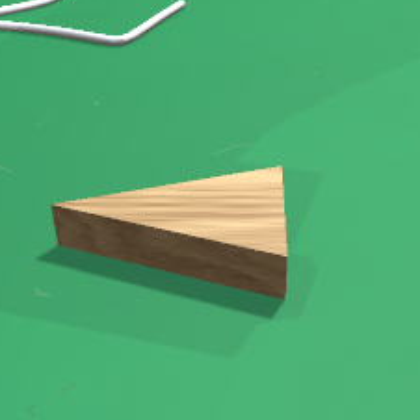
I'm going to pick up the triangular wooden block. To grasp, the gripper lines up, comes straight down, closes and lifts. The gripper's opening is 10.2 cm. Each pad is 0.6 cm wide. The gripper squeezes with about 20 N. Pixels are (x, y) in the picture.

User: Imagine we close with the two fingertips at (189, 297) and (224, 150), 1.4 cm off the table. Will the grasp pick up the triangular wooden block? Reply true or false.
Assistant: true
